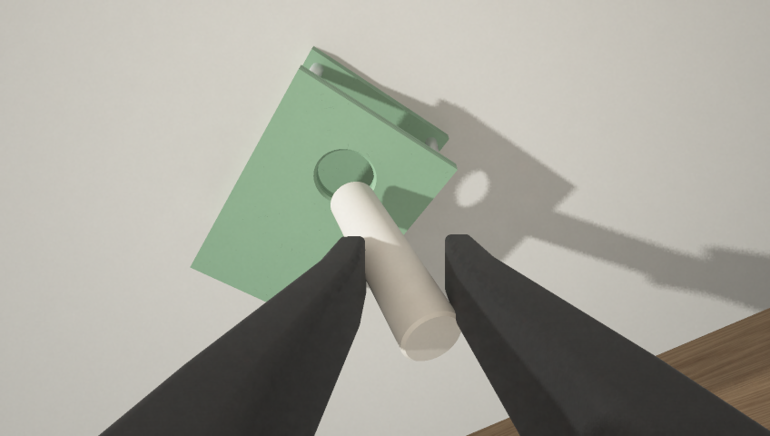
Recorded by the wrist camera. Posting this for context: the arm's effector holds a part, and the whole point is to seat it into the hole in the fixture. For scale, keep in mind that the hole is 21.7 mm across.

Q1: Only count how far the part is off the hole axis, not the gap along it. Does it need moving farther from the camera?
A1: No.
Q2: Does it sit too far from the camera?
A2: Yes.
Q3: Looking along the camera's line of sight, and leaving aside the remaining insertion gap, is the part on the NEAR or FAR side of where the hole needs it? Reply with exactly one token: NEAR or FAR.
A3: FAR
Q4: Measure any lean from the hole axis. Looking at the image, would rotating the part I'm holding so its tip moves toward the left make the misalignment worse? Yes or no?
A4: Yes
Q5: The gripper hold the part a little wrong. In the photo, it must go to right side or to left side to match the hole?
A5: Left side
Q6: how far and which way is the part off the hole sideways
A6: 4 mm right
